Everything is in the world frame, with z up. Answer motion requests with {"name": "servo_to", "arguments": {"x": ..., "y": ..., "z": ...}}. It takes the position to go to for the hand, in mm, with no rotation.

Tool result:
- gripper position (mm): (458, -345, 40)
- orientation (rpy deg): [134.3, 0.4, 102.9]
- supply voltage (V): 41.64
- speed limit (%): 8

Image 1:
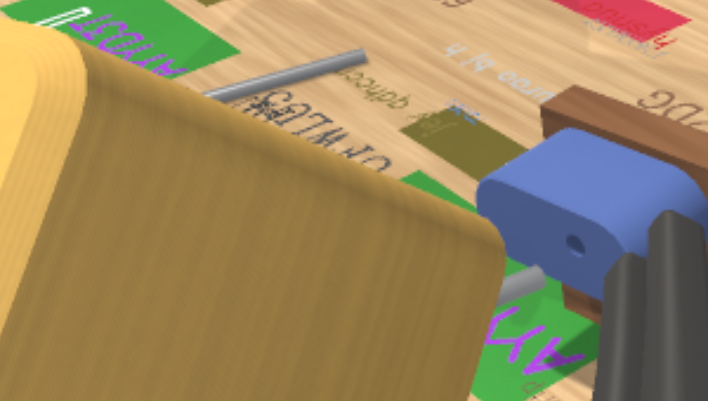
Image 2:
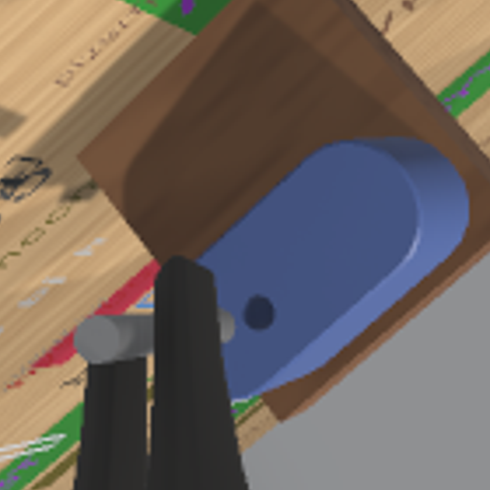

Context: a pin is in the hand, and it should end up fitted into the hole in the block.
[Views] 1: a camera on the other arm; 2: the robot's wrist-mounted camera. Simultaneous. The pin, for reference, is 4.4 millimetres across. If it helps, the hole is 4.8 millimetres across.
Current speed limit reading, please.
8%

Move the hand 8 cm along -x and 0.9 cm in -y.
{"name": "servo_to", "arguments": {"x": 378, "y": -354, "z": 40}}
